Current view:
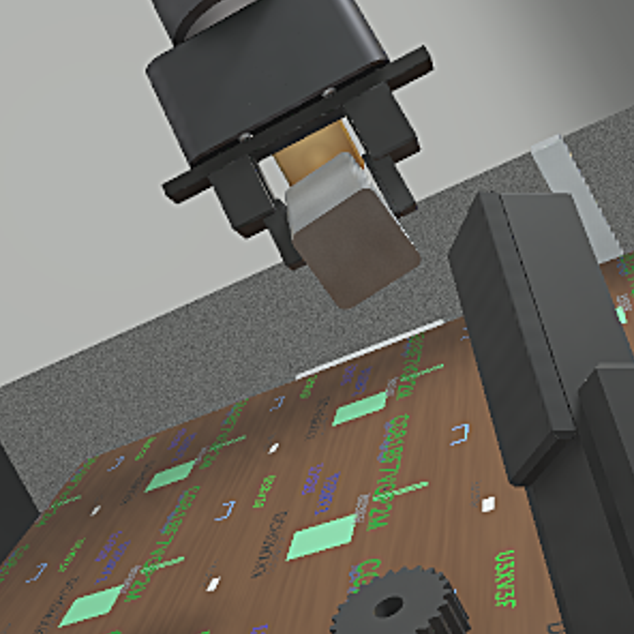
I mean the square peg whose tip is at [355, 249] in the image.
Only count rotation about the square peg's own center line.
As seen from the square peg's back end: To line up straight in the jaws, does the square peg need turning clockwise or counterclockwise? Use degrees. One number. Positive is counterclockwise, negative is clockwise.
7
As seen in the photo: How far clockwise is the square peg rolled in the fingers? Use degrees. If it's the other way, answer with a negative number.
-7
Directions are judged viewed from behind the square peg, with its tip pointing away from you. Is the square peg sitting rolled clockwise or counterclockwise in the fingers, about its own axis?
Clockwise
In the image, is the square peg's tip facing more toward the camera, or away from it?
Toward
